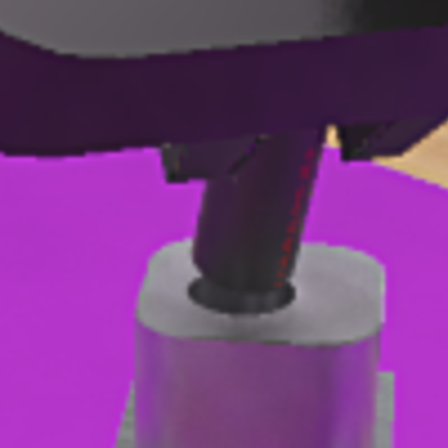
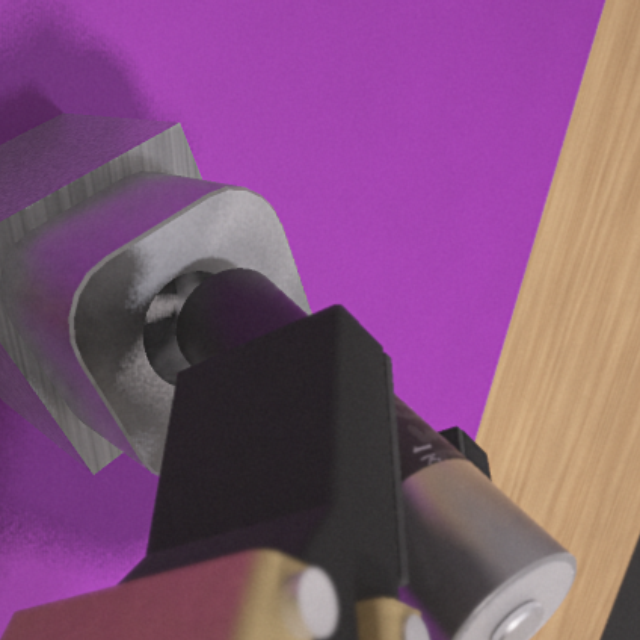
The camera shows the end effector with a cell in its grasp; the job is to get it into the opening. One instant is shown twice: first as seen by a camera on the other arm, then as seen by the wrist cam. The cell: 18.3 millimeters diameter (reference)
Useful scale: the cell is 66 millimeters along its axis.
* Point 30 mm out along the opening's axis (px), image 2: (321, 385)
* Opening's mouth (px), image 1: (241, 291)
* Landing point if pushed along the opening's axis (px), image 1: (242, 281)
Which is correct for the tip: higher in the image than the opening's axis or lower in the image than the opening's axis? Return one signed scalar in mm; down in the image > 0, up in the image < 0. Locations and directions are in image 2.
-3.4
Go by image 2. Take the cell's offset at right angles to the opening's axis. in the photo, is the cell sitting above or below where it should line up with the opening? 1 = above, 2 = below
1
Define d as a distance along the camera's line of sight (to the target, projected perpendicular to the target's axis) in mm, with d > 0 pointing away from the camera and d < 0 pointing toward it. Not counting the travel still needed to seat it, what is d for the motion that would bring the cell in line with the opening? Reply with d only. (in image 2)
-2.3
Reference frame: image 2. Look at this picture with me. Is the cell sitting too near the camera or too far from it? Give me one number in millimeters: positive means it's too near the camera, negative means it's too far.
-2.3 mm
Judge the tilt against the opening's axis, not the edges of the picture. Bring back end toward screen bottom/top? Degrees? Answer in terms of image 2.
Toward screen top, 16°
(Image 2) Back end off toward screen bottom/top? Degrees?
Toward screen bottom, 16°
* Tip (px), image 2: (229, 321)
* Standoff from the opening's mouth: 3.8 mm
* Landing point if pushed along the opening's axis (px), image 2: (215, 315)
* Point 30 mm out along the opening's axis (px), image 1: (246, 124)
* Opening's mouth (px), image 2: (196, 331)
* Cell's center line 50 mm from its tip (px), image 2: (423, 526)
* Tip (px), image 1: (242, 261)
